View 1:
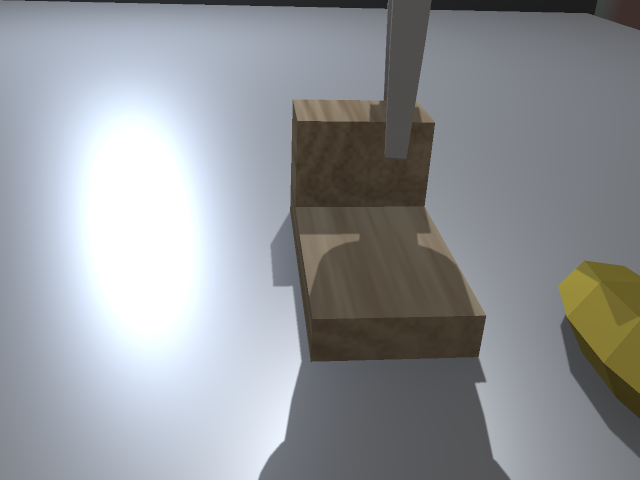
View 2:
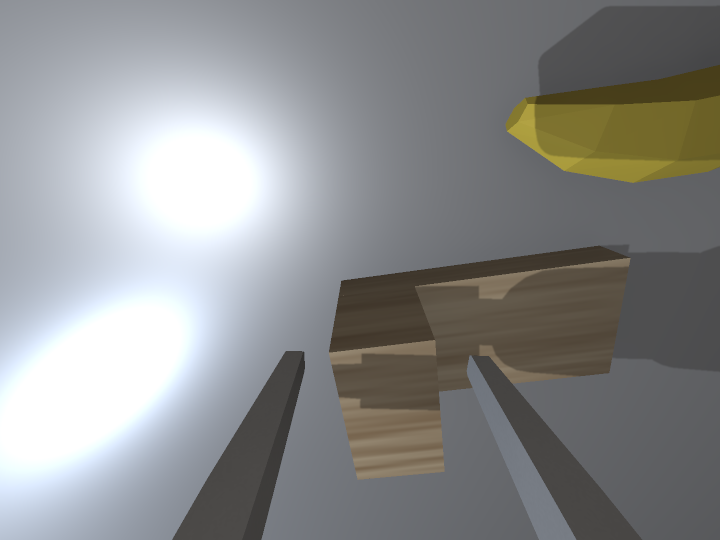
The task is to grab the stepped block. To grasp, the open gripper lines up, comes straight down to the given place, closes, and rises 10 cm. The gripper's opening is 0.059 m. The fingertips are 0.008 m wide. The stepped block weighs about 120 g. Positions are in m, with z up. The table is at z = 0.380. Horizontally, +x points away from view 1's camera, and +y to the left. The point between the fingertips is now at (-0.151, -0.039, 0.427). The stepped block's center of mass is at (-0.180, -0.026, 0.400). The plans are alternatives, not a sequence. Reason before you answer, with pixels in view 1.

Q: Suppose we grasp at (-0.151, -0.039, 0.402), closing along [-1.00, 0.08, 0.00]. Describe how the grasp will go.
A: Open fingertips: (389, 210) and (387, 162)
Their height above the table: 0.022 m
Way in: clear.
The fingers overlap it by 0.036 m from their tips.
Width at the pads: 0.035 m
Once gripped, the pads press on it about 10° from head-on.
Weight: about 120 g
Center of mass: (364, 212), 0.031 m horizontally from the middle of where it's gripped
The pads can hold that.
Answer: It's held firmly, and lifts cleanly.

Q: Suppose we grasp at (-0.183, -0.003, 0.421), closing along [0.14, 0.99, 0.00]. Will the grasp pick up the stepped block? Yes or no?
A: Open fingertips: (245, 160) and (385, 173)
Their height above the table: 0.041 m
Way in: clear.
Between the pads: nothing. They close 0.006 m to the side of it.
Answer: No

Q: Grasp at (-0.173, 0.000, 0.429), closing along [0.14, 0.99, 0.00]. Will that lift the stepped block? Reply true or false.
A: Open fingertips: (239, 135) and (375, 147)
Their height above the table: 0.049 m
Way in: clear.
The fingers overlap it by 0.009 m from their tips.
They only catch its edge, so the first finger pushes it aside.
Answer: false

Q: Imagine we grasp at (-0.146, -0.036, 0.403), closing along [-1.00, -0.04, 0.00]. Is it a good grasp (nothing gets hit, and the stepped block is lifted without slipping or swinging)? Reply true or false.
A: Open fingertips: (375, 155) and (390, 202)
Their height above the table: 0.023 m
Way in: clear.
The fingers overlap it by 0.034 m from their tips.
Width at the pads: 0.033 m
Once gripped, the pads press on it head-on.
Weight: about 120 g
Center of mass: (364, 212), 0.031 m horizontally from the middle of where it's gripped
The pads can hold that.
Answer: true
